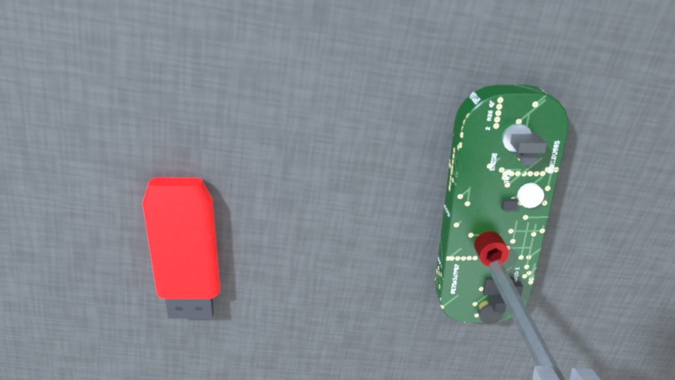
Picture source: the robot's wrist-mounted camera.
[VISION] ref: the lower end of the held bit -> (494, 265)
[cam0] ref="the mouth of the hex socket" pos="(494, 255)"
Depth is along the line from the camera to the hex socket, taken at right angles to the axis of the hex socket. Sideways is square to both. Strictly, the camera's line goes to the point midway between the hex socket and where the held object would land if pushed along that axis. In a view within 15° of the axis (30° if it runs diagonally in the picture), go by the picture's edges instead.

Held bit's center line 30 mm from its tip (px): (538, 349)
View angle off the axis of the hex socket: 39°
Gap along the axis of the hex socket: 2 mm
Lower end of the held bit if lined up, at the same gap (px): (496, 258)
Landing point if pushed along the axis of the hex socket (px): (493, 261)
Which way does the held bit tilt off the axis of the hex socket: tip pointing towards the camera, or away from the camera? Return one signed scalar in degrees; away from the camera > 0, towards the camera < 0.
-7
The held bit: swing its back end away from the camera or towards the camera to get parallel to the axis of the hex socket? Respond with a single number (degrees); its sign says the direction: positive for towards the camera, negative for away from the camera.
7
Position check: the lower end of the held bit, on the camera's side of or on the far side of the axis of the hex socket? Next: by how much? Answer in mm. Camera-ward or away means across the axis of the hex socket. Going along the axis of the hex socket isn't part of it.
Far side, 2 mm
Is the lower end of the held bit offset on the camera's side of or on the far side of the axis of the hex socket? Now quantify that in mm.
Far side, 2 mm
